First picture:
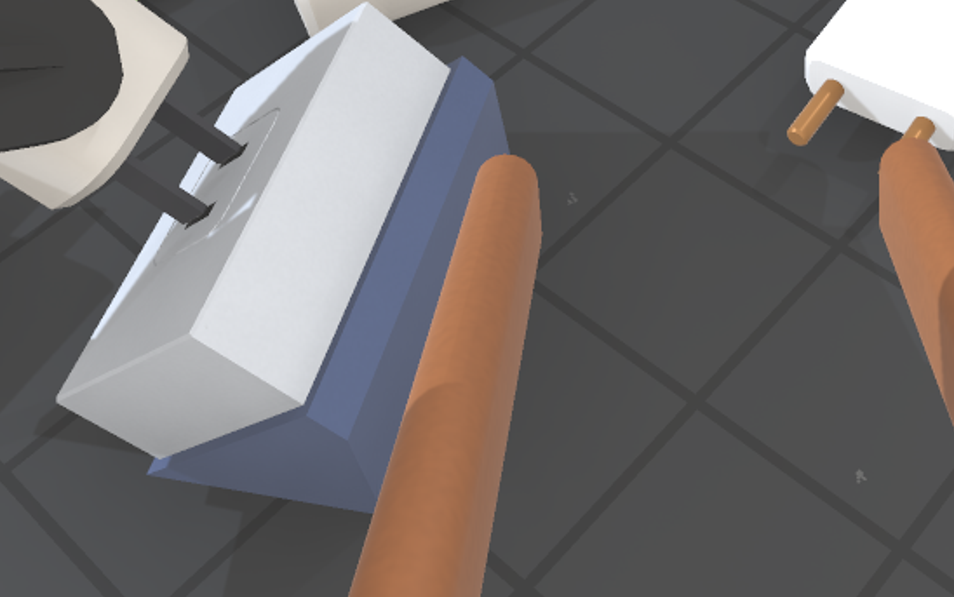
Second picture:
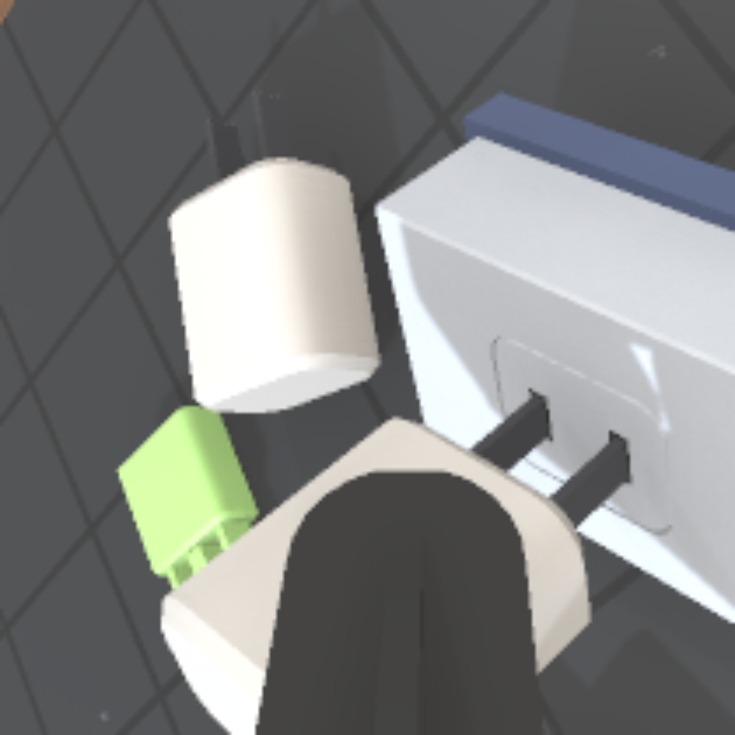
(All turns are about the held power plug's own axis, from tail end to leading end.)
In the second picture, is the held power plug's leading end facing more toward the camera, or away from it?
away

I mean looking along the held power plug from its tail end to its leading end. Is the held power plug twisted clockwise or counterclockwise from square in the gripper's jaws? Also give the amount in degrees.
11° counterclockwise
